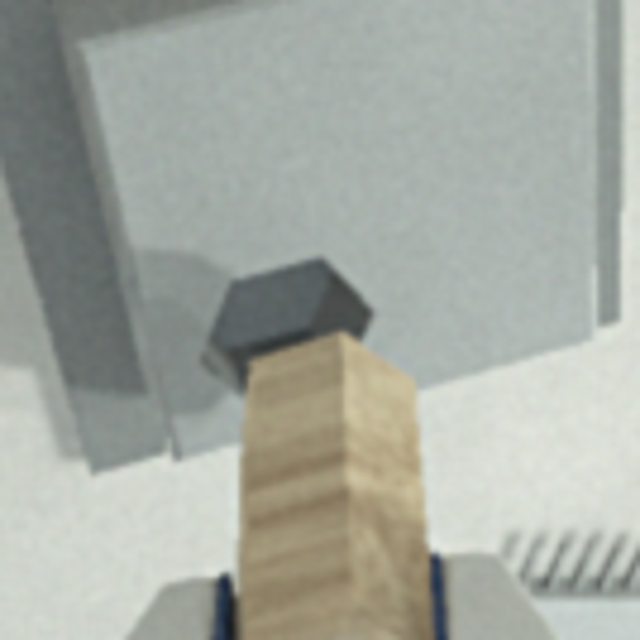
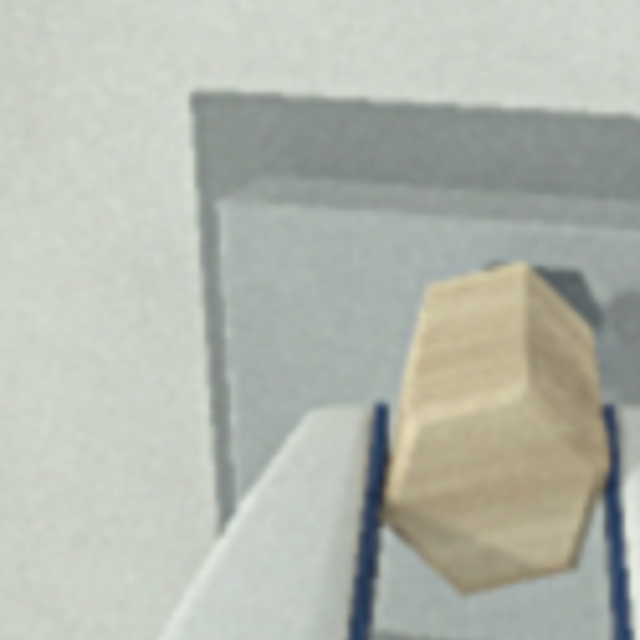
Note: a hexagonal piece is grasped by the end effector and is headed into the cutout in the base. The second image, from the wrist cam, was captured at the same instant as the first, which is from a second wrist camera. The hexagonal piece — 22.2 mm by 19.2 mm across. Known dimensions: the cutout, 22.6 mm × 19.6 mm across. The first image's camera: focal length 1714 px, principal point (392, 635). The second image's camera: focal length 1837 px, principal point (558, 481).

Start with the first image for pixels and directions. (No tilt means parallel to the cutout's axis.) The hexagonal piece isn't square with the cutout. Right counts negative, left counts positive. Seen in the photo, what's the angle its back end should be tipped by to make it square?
-16°

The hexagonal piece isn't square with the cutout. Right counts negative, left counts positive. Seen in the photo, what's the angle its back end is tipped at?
16°

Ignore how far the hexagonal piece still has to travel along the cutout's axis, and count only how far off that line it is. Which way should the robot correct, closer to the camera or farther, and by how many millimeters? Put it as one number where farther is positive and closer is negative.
-3 mm

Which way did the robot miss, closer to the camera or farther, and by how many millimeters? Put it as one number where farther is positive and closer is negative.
+3 mm

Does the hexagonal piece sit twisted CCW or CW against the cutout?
It sits twisted 14° CCW.
